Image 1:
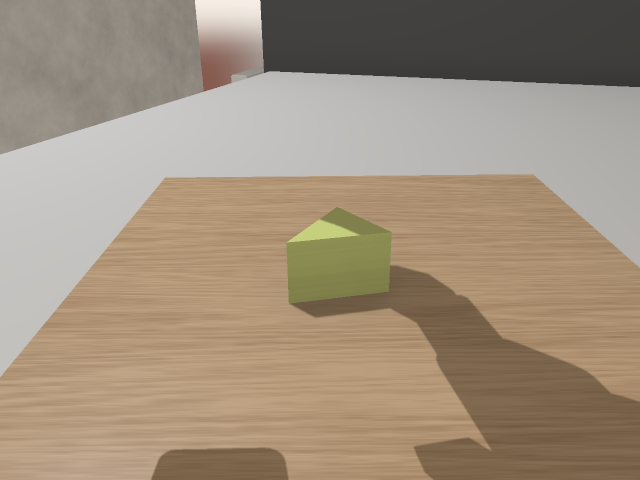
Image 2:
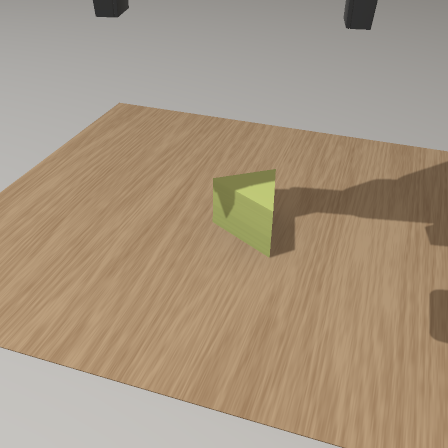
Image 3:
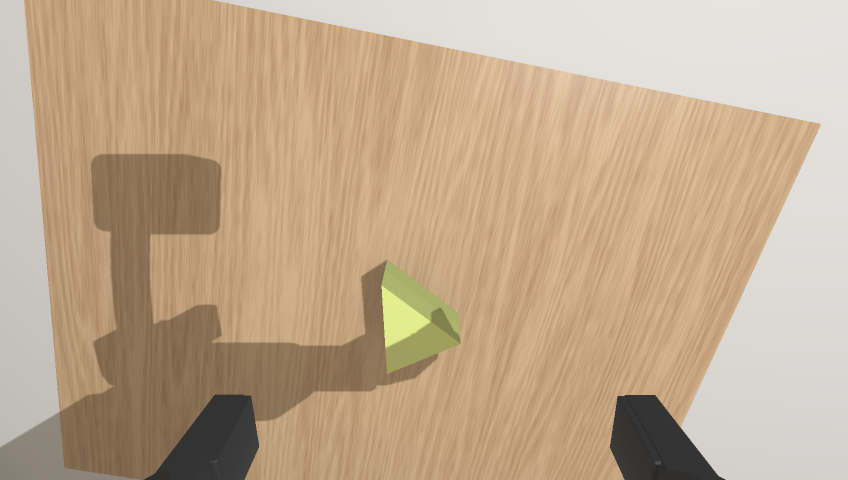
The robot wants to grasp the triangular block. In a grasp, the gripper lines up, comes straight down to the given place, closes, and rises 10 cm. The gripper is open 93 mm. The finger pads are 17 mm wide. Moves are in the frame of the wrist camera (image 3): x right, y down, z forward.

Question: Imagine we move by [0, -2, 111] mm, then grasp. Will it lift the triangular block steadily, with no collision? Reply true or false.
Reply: true

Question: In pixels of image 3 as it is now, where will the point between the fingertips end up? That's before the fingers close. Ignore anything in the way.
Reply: [429, 332]

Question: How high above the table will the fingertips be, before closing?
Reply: 27 mm
